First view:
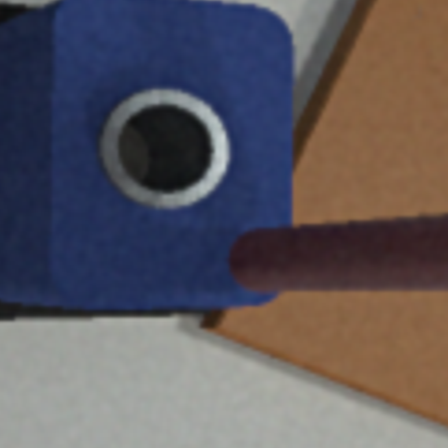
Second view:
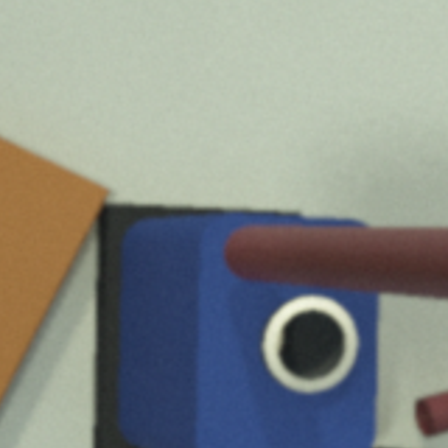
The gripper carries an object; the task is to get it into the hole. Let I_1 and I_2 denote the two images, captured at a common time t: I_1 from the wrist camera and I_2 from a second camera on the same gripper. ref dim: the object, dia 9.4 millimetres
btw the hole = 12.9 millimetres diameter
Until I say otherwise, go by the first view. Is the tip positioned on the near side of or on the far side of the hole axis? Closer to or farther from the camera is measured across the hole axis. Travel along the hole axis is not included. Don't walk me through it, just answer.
Far side
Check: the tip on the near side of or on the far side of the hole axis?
Far side
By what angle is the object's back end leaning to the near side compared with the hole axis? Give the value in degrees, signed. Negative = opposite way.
-3
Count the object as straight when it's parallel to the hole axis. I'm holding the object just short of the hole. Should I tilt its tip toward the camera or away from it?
Away from the camera.
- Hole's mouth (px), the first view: (166, 148)
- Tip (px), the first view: (261, 260)
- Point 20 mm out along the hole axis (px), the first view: (215, 141)
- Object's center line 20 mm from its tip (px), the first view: (320, 257)
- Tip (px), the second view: (251, 253)
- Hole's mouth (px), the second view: (311, 344)
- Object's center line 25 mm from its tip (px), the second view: (304, 256)
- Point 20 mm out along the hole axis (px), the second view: (360, 350)
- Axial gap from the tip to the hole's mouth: 3.2 mm
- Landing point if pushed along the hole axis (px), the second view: (244, 253)
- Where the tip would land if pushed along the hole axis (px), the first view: (253, 260)
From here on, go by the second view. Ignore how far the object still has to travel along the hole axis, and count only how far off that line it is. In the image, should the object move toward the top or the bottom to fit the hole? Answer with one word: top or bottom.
bottom
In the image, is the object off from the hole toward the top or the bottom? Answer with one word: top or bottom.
top
